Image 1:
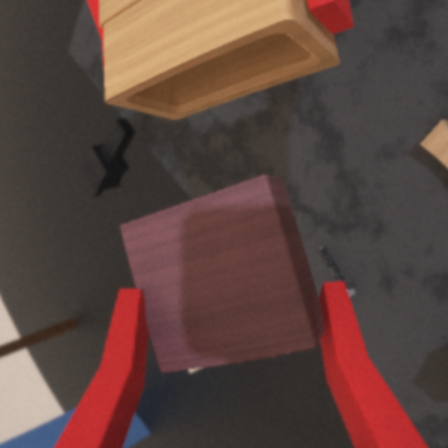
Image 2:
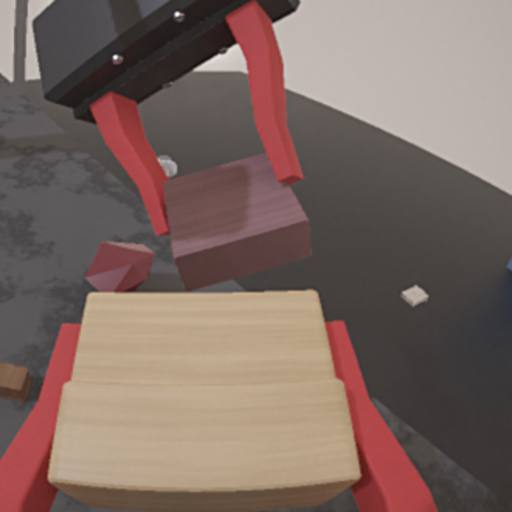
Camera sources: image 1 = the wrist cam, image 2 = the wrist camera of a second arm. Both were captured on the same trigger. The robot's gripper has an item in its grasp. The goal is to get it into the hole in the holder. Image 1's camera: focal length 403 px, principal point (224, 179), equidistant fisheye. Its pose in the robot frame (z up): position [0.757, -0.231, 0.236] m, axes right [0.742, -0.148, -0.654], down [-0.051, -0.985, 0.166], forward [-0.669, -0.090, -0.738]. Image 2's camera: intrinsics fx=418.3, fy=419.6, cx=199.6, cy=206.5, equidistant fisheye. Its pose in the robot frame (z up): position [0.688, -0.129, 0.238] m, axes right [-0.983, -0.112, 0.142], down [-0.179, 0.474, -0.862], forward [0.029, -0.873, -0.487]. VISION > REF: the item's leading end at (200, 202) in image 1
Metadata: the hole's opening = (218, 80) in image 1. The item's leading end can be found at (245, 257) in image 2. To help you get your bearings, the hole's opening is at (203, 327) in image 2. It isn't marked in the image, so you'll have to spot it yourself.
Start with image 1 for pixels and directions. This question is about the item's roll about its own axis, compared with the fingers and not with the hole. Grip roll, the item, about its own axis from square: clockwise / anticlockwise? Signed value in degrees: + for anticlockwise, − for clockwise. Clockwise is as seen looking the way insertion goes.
22.1
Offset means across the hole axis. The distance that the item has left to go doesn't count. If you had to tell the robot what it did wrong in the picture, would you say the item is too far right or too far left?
I'd say it's too far left.
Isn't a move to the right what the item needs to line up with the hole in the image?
Yes
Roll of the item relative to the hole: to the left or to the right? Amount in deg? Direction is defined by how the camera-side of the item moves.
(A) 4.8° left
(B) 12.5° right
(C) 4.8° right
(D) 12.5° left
B
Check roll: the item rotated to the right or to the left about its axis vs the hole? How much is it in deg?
Right, 12.5°
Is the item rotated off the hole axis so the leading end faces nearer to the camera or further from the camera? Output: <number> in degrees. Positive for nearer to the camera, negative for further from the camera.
-2.2
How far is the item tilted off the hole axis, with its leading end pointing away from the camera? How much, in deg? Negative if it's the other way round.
2.2
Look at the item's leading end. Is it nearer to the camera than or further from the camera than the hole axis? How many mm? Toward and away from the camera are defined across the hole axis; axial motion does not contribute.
Further, 12.9 mm
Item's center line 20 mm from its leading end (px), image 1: (219, 269)
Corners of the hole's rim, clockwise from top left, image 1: (129, 99), (280, 35), (315, 63), (177, 112)
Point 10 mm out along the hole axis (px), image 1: (223, 114)
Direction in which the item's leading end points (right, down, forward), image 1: [-0.27, -0.94, 0.18]
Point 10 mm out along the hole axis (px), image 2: (202, 300)
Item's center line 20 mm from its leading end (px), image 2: (233, 221)
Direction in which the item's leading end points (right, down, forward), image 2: [0.15, 0.60, -0.79]
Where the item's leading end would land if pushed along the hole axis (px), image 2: (253, 336)
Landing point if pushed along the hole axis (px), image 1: (189, 100)
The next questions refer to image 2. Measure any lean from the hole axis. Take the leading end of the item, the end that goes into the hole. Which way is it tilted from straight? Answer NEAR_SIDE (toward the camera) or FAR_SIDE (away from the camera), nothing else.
NEAR_SIDE
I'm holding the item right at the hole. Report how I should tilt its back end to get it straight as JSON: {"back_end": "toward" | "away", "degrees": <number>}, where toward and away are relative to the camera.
{"back_end": "toward", "degrees": 2.8}
